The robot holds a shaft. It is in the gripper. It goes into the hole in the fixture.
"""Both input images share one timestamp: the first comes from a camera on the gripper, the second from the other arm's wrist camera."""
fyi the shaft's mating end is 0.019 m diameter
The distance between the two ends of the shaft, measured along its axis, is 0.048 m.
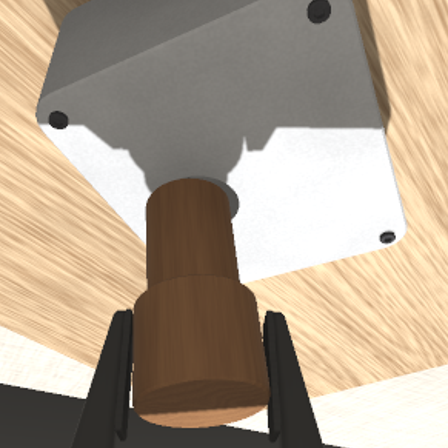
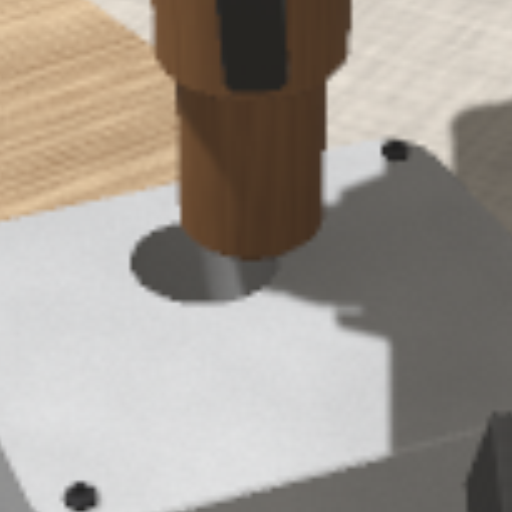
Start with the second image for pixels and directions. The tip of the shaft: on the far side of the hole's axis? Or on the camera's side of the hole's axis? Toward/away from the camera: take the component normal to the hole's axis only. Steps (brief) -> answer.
The second image: leading end at (251, 223), hole at (204, 260)
The first image: leading end at (187, 202), hole at (198, 205)
Let g be the gap along the axis, d the offset away from the second image's camera, and s the offset to the right in the second image
s ≈ 6.3 mm
In the second image it looks 5.0 mm out along the axis: 0.82 g + 0.57 d - 0.01 s = 5.0
In the first image it looks -2.6 mm across the axis (right is positive): -1.0 d - 0.05 s = -2.6
Solving: g = 4.6 mm, d = 2.3 mm
Final answer: Far side

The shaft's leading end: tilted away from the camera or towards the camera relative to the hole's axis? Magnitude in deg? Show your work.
If it were straight, the shaft would be seen about 56° from end-on
It's seen about 52° from end-on
Its back end leans 56 - 52 = 4° towards the camera, so its leading end points away from the camera
Final answer: Away, 4°

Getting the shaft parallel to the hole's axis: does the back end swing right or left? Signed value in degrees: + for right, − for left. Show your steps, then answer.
Leading end at (251, 223)
20 mm back along its center line: (251, 100)
If it were straight, that would be at (253, 93)
The difference has a component of 2.2 px left
At about 7.84 px/mm, that's 2.2 / 7.84 = 0.3 mm
Its back end leans asin(0.3 / 20) = 1° that way, so its leading end points right
Final answer: 1

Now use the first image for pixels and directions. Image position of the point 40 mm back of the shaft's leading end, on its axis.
(199, 363)

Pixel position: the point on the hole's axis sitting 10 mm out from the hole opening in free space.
(198, 237)

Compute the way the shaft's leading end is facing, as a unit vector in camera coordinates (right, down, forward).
[-0.07, -0.81, 0.58]

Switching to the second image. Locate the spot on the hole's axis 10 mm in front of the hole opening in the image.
(204, 198)

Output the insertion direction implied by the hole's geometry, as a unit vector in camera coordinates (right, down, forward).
[0.03, 0.84, 0.55]

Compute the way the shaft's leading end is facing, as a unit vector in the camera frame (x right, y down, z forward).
[0.05, 0.79, 0.61]

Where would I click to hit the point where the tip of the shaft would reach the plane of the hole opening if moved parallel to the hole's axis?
(251, 251)

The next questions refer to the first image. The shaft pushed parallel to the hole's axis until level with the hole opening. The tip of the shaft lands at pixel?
(187, 187)
